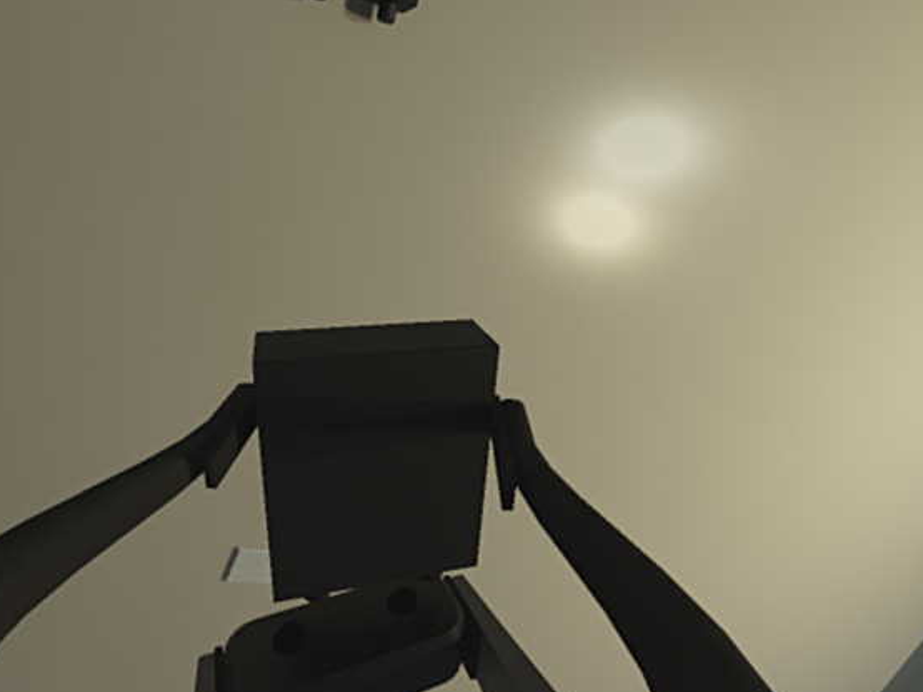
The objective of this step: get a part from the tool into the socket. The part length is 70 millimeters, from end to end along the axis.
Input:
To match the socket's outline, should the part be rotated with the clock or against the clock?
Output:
against

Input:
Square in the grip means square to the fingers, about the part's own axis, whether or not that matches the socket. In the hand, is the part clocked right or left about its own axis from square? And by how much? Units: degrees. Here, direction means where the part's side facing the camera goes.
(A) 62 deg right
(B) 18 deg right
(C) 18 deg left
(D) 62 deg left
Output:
B

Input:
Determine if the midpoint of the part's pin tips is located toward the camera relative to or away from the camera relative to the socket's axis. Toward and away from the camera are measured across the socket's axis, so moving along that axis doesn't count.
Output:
Away

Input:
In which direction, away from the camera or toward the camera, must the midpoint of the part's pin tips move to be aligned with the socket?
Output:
Toward

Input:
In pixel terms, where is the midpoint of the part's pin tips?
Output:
(374, 580)

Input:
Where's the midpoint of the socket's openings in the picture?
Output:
(348, 618)

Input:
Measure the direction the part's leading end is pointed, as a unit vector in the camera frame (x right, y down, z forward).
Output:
[-0.03, 0.93, 0.36]

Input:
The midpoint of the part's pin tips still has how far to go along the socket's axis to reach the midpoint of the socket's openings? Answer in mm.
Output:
7.2 mm

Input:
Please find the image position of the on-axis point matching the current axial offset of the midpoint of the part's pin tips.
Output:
(347, 597)

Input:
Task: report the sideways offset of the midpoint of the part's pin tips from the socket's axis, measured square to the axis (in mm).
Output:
8.5 mm
